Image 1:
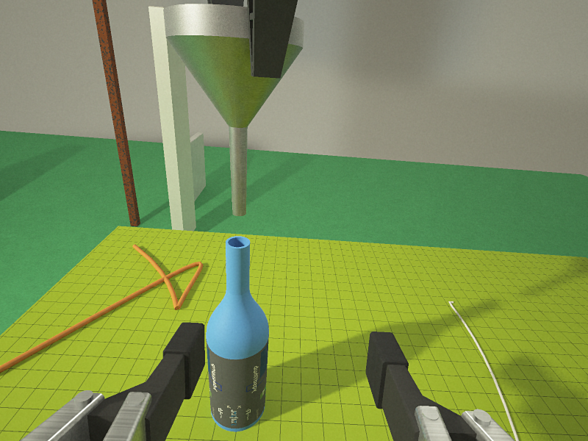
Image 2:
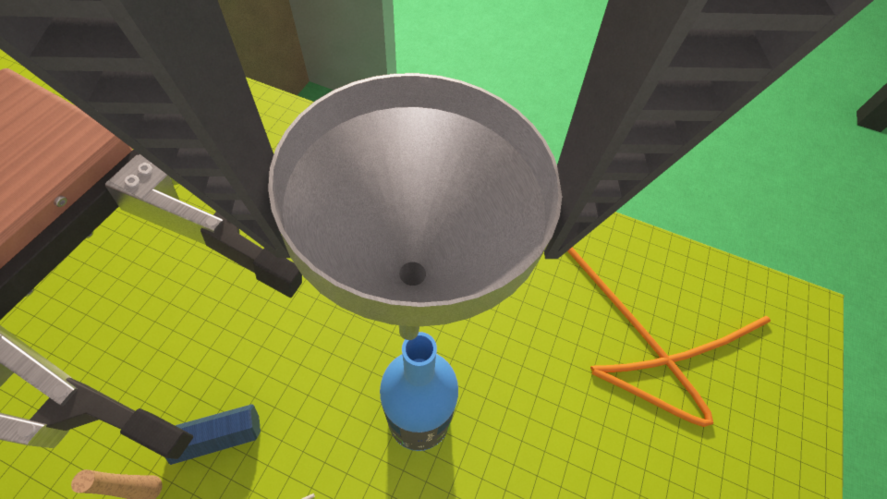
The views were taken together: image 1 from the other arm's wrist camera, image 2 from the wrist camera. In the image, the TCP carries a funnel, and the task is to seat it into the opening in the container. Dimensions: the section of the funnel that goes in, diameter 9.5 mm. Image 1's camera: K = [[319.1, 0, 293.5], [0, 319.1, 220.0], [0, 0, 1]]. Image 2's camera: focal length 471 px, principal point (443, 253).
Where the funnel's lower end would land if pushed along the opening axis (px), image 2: (409, 348)
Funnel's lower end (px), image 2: (408, 330)
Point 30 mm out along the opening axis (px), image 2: (419, 322)
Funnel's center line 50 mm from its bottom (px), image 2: (412, 271)
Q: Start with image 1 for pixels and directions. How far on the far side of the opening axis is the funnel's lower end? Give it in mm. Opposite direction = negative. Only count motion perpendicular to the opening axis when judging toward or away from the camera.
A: -3.9
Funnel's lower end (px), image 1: (239, 213)
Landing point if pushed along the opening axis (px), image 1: (239, 245)
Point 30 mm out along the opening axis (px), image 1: (237, 196)
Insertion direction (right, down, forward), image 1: [-0.08, 0.89, 0.44]
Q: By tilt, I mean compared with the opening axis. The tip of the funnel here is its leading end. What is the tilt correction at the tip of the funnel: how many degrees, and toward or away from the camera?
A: 2° away from the camera
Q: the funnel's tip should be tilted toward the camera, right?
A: no
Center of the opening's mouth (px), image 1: (237, 242)
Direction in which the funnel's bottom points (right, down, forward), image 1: [-0.06, 0.91, 0.41]
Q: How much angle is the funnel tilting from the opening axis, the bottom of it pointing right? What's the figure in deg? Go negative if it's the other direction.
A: 1
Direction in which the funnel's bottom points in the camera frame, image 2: [-0.09, 0.49, 0.87]
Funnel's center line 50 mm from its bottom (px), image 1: (238, 122)
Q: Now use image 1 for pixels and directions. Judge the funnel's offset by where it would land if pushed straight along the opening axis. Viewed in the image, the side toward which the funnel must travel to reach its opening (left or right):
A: Left
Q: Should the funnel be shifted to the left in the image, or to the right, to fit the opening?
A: It should be shifted to the left.
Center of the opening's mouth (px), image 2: (419, 348)
